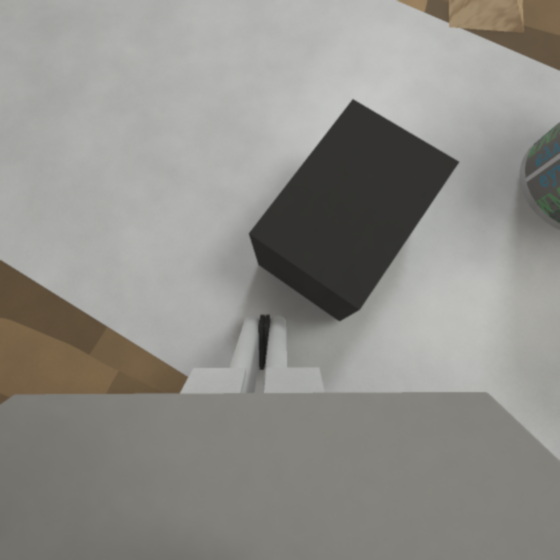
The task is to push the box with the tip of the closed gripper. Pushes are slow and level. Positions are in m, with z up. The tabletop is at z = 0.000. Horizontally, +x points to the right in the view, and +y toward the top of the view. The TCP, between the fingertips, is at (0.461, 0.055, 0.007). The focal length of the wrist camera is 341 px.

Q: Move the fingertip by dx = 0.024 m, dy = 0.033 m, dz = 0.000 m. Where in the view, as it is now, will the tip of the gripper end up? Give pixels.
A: (311, 272)

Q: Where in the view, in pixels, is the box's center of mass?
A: (345, 220)

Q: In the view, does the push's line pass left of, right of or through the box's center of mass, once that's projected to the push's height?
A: Through it

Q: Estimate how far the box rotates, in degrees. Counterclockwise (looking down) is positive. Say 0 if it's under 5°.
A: 0

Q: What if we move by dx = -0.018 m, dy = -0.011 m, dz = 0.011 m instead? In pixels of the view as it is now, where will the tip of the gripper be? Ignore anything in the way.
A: (226, 356)
